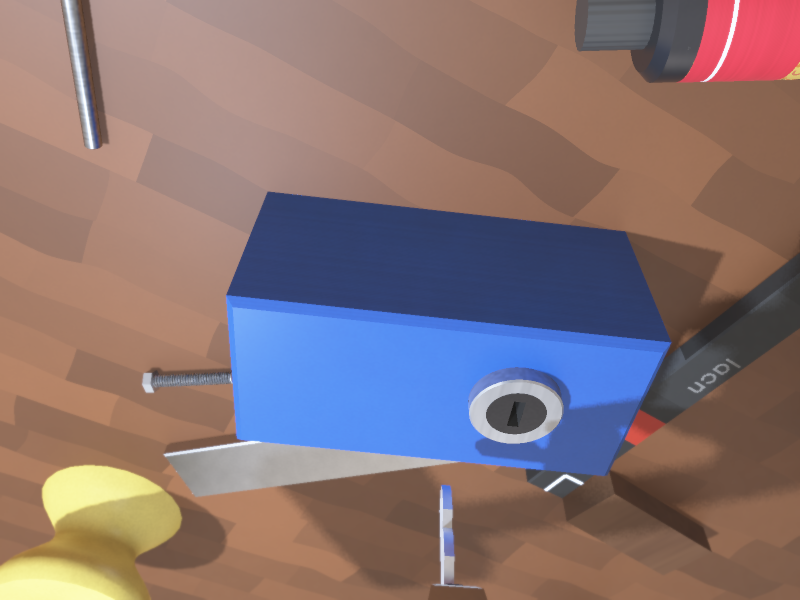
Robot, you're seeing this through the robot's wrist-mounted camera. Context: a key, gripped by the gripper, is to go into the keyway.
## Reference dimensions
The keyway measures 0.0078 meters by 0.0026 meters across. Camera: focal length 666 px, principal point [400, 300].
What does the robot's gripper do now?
Tilt the key's rear end 7 deg away from the camera, pivoting on its tip. Roll it 3 deg clockwise, as seen from its rear end. Shift the key 16 mm right and 11 mm towards the camera. Then push it straight in.
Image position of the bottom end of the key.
[445, 488]
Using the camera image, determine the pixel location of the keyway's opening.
[516, 414]
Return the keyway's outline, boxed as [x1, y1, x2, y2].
[506, 401, 526, 426]
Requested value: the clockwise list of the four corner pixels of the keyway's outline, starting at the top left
[514, 401], [526, 402], [518, 426], [506, 425]
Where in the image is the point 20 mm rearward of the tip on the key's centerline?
[447, 568]
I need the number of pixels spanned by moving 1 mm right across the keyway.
4.7
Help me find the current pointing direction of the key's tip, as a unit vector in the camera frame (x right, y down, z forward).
[0.03, -0.52, 0.85]
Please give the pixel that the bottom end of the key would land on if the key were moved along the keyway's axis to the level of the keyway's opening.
[444, 449]
